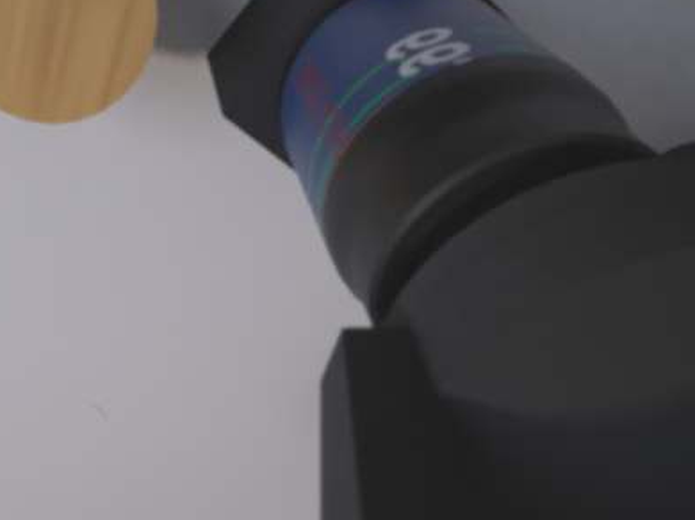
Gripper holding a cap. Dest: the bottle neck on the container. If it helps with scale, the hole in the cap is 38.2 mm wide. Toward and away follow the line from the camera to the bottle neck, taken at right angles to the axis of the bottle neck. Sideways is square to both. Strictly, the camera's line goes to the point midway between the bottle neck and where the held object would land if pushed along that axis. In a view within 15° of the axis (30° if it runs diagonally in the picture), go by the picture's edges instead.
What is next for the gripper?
It's lined up and straight, so push it straight on.
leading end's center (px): (568, 335)
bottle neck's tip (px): (524, 279)
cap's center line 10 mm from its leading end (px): (617, 400)
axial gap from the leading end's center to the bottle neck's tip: 10.7 mm
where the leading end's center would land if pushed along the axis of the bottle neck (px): (526, 279)
